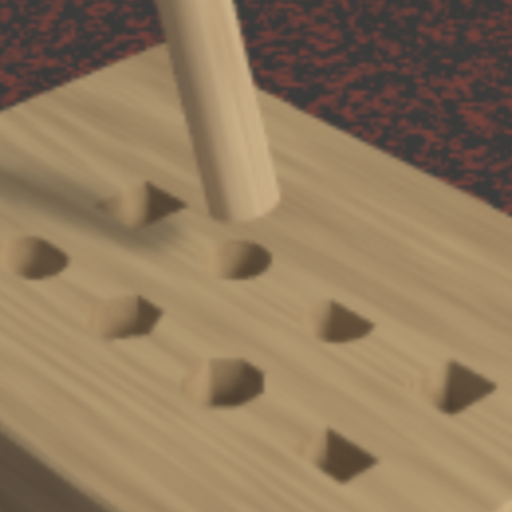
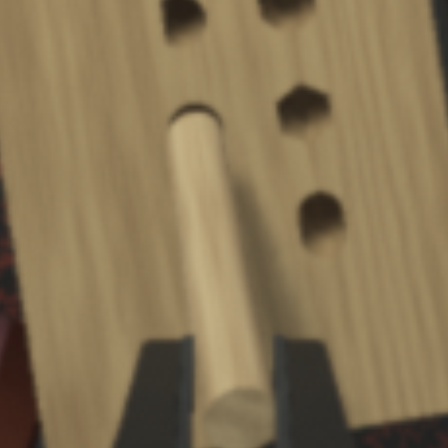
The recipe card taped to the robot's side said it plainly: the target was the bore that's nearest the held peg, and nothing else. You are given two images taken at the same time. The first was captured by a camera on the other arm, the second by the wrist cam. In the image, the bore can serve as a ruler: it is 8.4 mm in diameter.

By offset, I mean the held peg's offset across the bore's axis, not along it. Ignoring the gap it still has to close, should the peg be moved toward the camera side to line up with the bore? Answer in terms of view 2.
No

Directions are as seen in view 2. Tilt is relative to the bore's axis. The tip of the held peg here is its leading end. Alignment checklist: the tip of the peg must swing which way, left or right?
right

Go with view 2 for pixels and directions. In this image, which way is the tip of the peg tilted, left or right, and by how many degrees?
Left, 8 degrees

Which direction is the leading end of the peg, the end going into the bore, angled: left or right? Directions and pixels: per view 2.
left

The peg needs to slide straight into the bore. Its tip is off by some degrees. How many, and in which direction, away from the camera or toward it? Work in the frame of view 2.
8 degrees, toward the camera.
